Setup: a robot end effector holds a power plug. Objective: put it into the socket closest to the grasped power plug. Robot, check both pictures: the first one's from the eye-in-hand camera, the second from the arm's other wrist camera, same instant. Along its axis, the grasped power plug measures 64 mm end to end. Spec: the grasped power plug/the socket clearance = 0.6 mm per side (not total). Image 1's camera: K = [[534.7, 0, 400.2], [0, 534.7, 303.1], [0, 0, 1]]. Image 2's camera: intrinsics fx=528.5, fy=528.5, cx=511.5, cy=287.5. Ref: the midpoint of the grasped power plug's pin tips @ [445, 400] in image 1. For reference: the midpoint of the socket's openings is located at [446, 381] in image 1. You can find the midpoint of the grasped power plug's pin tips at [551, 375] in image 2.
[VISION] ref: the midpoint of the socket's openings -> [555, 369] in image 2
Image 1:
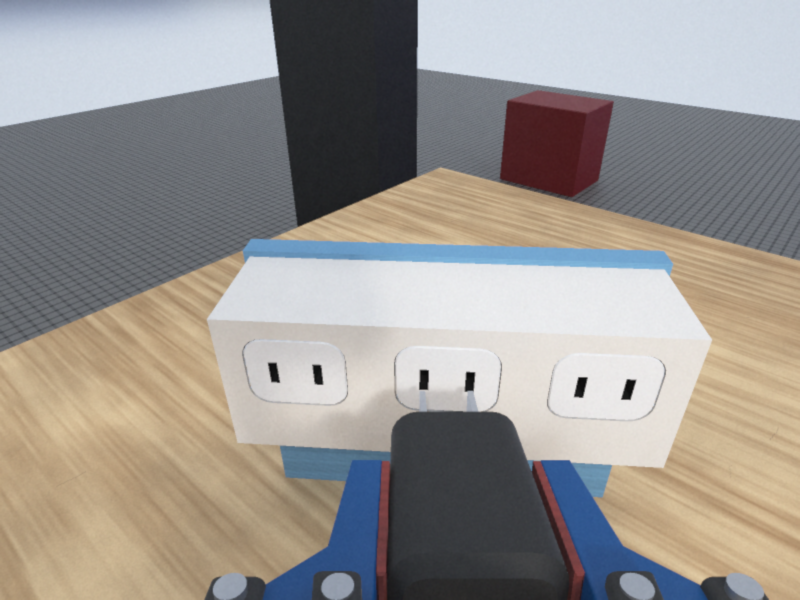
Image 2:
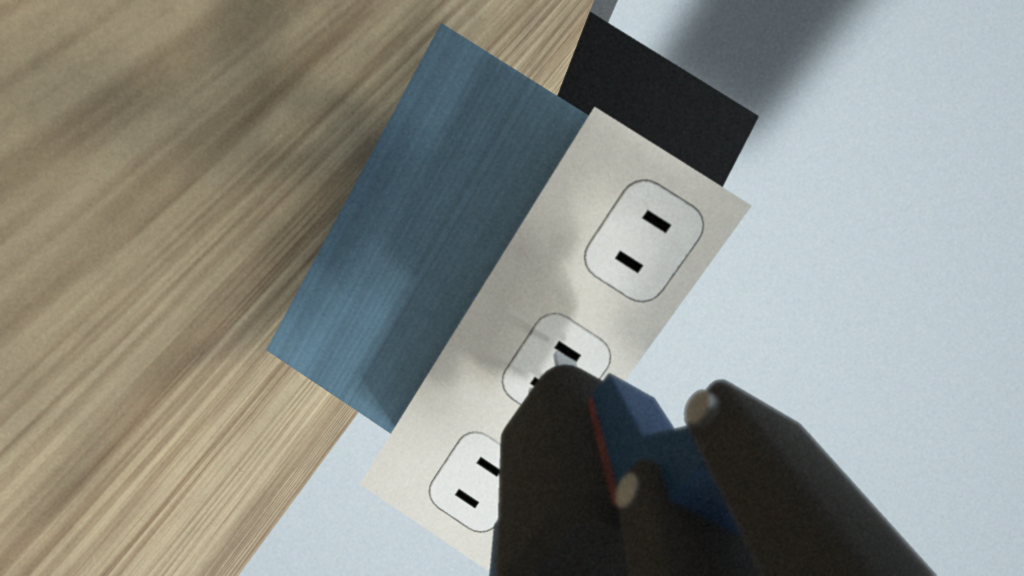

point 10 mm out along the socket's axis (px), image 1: [446, 406]
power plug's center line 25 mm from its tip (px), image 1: [454, 457]
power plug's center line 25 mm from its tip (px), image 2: [559, 431]
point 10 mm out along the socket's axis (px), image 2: [552, 381]
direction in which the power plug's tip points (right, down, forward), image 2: [0.00, -0.34, 0.94]
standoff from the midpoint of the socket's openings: 7.1 mm
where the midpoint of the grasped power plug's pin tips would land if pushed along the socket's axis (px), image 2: [553, 367]
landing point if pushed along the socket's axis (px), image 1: [446, 383]
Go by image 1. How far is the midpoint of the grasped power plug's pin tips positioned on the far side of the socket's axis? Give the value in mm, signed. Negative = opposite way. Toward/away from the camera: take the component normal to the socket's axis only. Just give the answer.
0.7
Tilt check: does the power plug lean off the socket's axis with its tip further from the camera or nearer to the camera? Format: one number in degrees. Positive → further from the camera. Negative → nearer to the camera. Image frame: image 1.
13
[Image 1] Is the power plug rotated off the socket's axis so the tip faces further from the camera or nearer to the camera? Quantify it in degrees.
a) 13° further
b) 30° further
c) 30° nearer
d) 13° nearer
a
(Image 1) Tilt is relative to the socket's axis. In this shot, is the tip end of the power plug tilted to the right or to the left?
It's tilted to the left.
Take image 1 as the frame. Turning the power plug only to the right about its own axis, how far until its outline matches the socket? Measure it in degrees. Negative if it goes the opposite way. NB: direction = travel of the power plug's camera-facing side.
0
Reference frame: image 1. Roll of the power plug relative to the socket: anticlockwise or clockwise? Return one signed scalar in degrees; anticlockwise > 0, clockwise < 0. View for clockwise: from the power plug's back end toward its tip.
0
